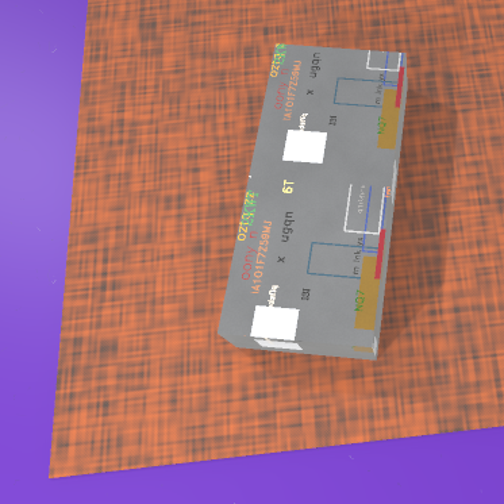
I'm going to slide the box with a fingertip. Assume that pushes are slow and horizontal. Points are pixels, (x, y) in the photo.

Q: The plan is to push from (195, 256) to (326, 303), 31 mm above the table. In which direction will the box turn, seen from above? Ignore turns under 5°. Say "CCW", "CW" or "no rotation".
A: CCW
